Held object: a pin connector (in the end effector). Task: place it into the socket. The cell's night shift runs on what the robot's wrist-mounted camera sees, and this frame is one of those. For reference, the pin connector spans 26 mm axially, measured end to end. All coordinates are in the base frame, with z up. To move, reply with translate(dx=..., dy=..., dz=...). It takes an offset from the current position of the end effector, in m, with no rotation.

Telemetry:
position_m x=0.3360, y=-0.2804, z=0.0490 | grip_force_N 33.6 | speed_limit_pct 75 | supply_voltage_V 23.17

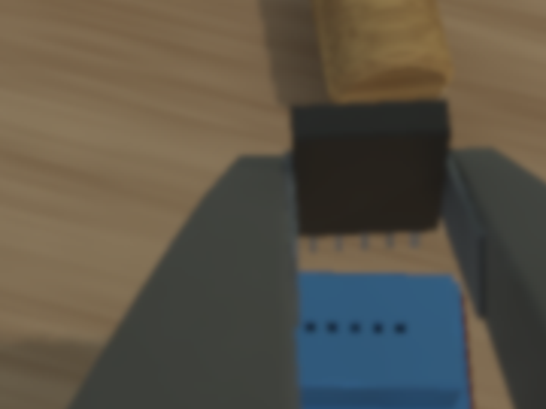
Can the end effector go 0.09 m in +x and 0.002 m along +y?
translate(dx=0.0900, dy=0.0020, dz=0.0000)
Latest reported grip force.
33.6 N
